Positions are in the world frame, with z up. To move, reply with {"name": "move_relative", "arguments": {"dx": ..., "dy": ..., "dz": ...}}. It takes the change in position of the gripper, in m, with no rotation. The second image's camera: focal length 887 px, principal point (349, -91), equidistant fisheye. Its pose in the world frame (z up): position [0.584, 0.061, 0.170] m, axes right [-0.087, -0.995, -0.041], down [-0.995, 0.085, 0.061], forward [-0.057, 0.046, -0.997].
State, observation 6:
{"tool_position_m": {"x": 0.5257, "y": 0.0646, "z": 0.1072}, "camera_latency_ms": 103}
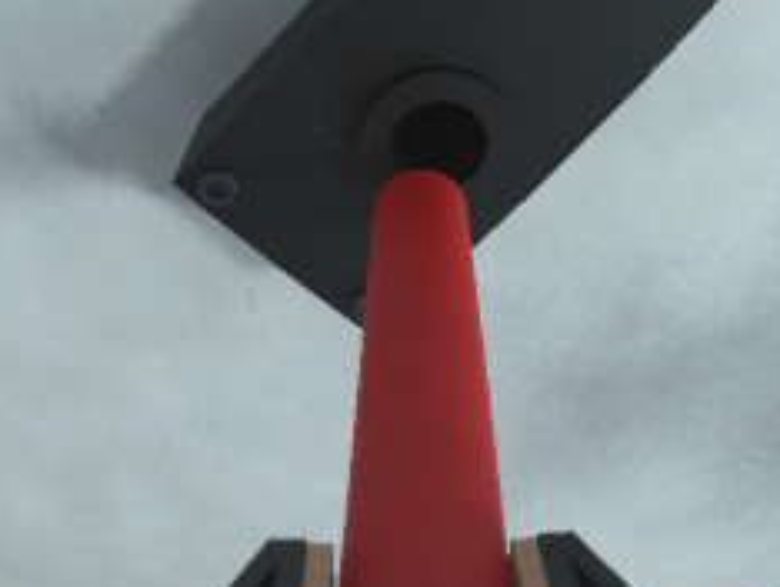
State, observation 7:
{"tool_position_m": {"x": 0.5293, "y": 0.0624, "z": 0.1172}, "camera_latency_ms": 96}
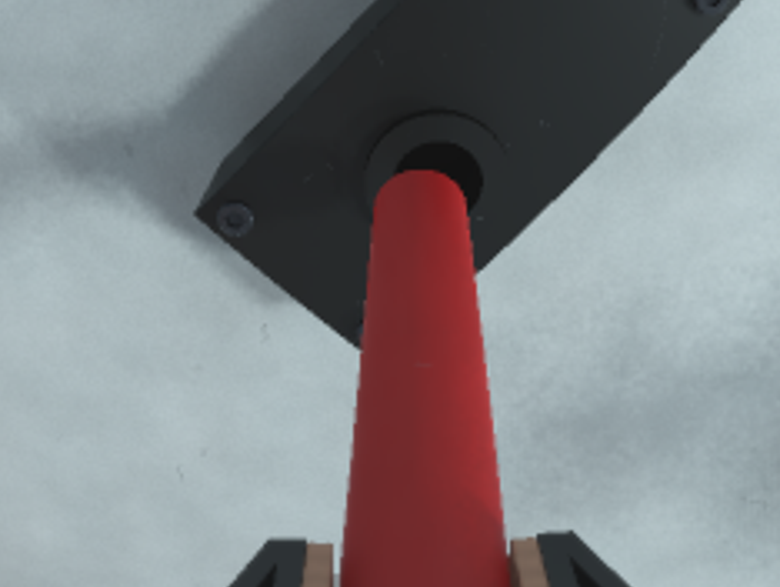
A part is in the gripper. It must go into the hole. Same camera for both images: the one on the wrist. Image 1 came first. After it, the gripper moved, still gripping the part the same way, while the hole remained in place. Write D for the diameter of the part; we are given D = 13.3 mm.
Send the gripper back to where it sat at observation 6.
{"name": "move_relative", "arguments": {"dx": -0.0036, "dy": 0.0022, "dz": -0.0100}}
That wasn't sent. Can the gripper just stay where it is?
{"name": "move_relative", "arguments": {"dx": 0.0000, "dy": 0.0000, "dz": 0.0000}}
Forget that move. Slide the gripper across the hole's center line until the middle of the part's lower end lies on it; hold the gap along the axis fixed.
{"name": "move_relative", "arguments": {"dx": -0.0029, "dy": -0.0033, "dz": 0.0000}}
